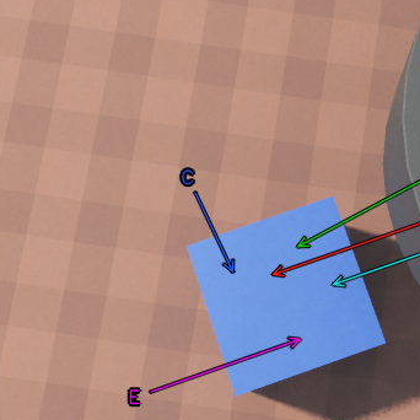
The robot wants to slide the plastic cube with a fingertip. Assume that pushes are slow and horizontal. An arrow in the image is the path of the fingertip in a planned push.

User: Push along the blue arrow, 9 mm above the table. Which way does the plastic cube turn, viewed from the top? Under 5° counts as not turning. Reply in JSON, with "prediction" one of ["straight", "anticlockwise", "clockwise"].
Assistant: {"prediction": "anticlockwise"}

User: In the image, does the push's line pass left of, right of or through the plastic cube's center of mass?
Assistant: Left of it

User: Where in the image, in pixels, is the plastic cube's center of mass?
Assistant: [286, 299]

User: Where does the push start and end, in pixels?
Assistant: From [195, 192] to [232, 271]
